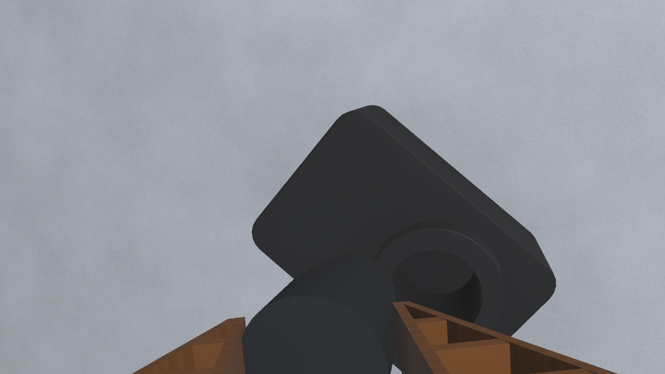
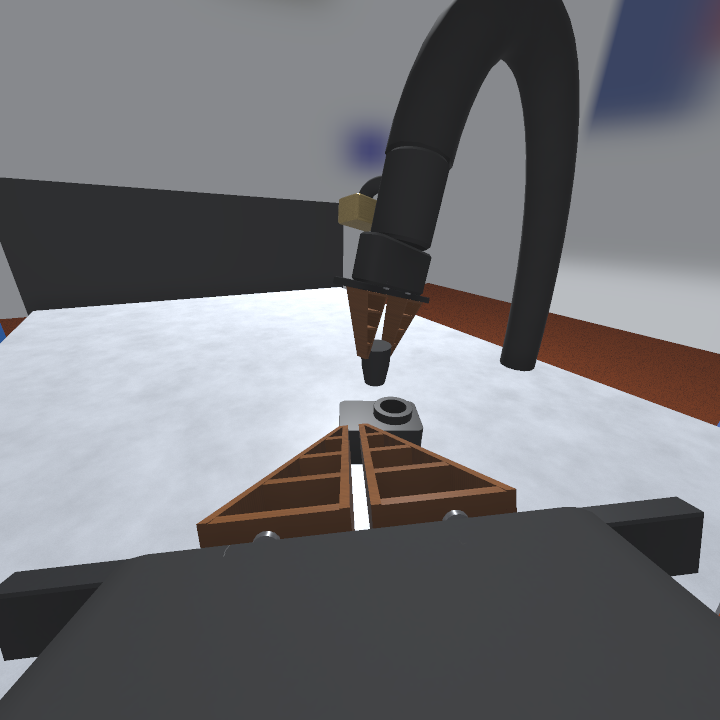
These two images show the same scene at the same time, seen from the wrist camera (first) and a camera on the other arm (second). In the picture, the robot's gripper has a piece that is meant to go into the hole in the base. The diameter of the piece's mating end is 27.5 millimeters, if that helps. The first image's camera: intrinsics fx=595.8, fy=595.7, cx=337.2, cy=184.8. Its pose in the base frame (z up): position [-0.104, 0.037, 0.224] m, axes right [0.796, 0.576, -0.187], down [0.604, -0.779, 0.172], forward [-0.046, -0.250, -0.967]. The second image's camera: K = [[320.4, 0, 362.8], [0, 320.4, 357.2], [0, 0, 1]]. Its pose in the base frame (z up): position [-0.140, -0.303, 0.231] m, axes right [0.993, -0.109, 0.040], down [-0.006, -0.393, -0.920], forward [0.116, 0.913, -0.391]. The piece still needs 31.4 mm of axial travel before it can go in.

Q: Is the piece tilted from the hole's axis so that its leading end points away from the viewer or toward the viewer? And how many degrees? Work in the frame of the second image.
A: 3° away

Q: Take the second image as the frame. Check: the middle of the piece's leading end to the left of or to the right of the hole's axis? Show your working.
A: Leading end at (374, 381), hole at (393, 406)
Gap along the axis ≈ 31.4 mm
Pushed straight in, it lands at (373, 407)
Its miss has a component of 19.9 px to the left
Scale that way ≈ 0.95 px/mm
Offset = 19.9 / 0.95 = 20.9 mm
So: left

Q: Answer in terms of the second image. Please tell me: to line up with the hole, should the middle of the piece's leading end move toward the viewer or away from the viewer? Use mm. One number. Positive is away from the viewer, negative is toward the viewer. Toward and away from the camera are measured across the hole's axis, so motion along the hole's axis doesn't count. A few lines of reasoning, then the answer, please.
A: The second image: leading end at (374, 381), hole at (393, 406)
The first image: leading end at (354, 293), hole at (434, 295)
Let g be the gap along the axis, d the offset away from the second image's camera, and s the offset to the right in the second image
s ≈ -20.9 mm
In the second image it looks 23.0 mm out along the axis: 0.86 g + 0.52 d + 0.02 s = 23.0
In the first image it looks 1.7 mm out along the axis: 0.35 g - 0.67 d + 0.66 s = 1.7
Solving: g = 31.3 mm, d = -6.8 mm
So: +6.8

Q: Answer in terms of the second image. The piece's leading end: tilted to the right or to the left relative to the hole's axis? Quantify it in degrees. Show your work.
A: Leading end at (374, 381)
30 mm back along its center line: (375, 354)
If it were straight, that would be at (376, 353)
The difference has a component of 0.5 px to the left
At about 1.03 px/mm, that's 0.5 / 1.03 = 0.5 mm
Its back end leans asin(0.5 / 30) = 1° that way, so its leading end points to the right
So: 1° right
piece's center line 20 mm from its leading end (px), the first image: (335, 326)
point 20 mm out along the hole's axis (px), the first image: (431, 321)
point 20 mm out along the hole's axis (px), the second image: (394, 389)
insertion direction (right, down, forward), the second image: [-0.04, 0.92, 0.39]
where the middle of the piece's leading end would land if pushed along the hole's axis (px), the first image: (370, 256)

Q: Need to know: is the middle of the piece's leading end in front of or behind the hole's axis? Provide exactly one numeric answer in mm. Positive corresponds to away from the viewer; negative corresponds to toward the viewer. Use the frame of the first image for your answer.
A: -6.5

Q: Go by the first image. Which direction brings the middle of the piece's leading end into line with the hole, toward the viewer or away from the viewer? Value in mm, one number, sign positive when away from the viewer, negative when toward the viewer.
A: +6.5
